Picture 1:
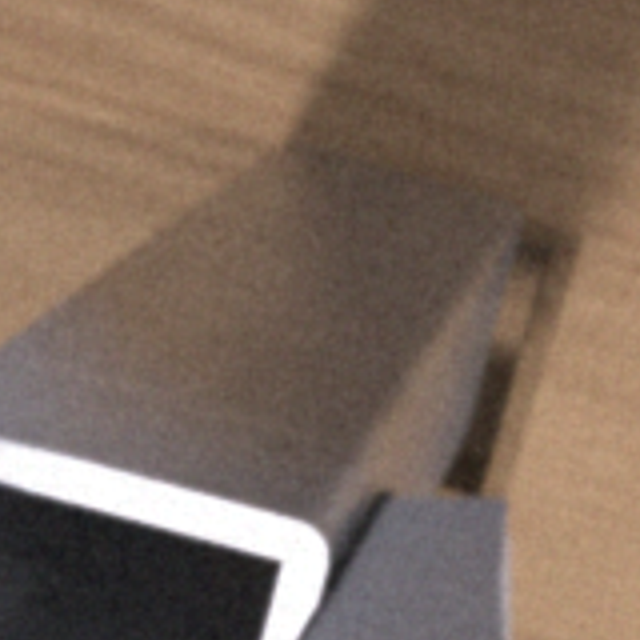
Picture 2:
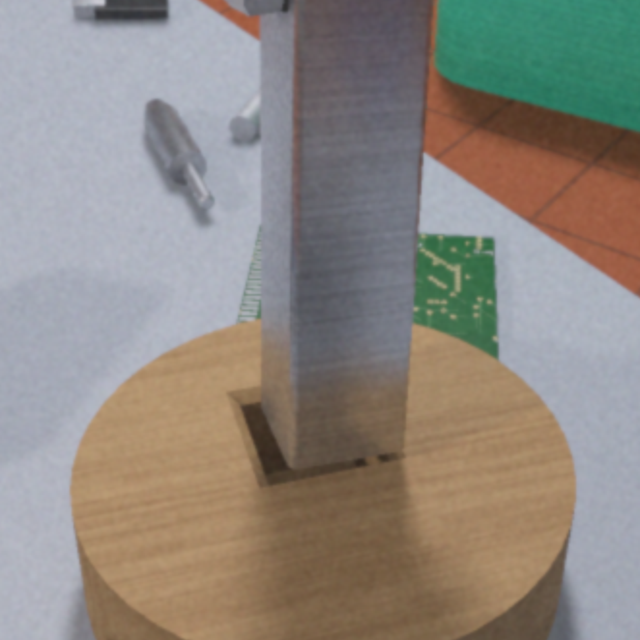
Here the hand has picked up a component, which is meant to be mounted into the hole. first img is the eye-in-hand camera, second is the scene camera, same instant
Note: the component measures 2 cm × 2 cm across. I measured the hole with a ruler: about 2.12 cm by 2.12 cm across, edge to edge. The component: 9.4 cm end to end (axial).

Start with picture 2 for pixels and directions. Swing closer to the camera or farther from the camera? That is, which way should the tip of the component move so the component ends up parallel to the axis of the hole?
Farther
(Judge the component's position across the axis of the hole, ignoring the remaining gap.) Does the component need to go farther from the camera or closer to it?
Farther from the camera, by 3 mm.
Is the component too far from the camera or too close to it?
Too close to the camera, by 3 mm.
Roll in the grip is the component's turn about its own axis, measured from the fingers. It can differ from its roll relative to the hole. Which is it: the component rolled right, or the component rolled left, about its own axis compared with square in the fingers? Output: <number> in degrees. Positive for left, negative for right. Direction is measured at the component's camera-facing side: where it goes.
16
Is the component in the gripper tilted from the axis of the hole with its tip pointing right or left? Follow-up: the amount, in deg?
Left, 1°
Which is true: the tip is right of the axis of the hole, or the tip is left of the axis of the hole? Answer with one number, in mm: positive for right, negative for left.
3
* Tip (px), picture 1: x=371, y=291
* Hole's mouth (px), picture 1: x=387, y=340
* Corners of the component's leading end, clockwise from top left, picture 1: x=278, y=134, x=527, y=206, x=462, y=445, x=217, y=376
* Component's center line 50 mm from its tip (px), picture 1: x=249, y=444
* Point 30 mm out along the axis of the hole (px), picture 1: x=357, y=393
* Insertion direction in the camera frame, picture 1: [-0.07, -0.15, 0.99]
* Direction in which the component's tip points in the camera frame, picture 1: [0.00, -0.23, 0.97]
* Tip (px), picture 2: x=331, y=425
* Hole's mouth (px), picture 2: x=313, y=424
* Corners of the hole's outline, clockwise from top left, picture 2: x=239, y=396, x=354, y=375, x=391, y=452, x=268, y=477
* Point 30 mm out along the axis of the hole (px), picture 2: x=313, y=281
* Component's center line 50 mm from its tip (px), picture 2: x=339, y=153
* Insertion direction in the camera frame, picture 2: [-0.05, 0.81, 0.58]
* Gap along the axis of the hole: 2 mm
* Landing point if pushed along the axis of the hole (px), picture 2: x=331, y=435
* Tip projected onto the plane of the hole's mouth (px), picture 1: x=373, y=289
